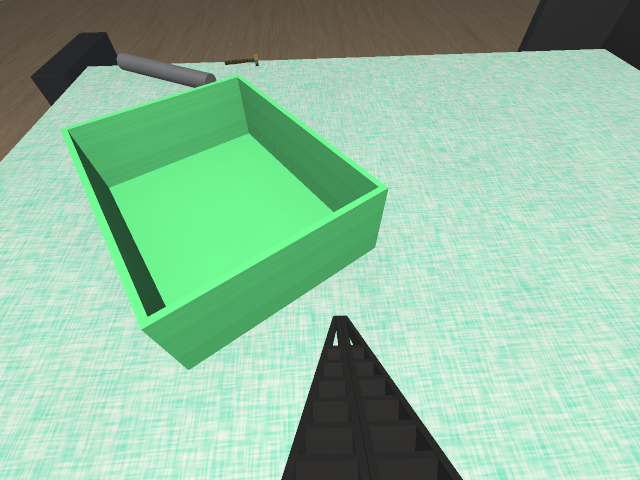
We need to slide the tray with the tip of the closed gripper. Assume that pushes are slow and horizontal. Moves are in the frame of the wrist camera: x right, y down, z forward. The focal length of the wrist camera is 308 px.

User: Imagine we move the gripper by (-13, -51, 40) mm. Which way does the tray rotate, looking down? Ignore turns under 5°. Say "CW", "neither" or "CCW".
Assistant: CCW
